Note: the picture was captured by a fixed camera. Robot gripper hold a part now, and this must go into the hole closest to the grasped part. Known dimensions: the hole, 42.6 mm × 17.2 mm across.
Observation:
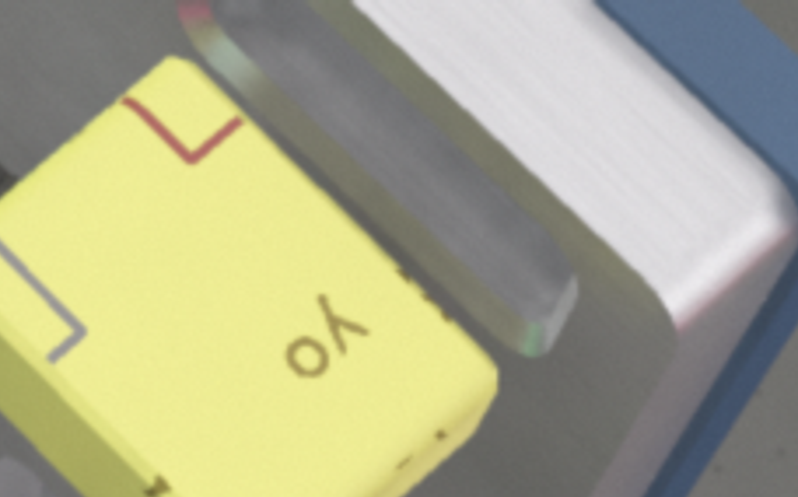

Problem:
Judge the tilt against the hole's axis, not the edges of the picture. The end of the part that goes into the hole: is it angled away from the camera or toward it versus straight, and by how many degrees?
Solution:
Toward the camera, 2°
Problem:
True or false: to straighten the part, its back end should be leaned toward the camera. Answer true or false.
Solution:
true
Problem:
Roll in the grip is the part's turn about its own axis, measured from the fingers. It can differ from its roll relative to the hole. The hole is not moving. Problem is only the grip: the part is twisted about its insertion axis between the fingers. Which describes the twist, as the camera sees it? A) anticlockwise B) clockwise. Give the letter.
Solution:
B
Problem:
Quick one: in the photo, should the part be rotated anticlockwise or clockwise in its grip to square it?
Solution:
It should be rotated anticlockwise in its grip.
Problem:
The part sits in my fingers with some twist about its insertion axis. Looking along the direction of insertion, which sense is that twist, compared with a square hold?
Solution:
Clockwise
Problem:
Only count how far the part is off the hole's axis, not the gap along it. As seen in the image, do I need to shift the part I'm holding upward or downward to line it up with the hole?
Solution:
upward
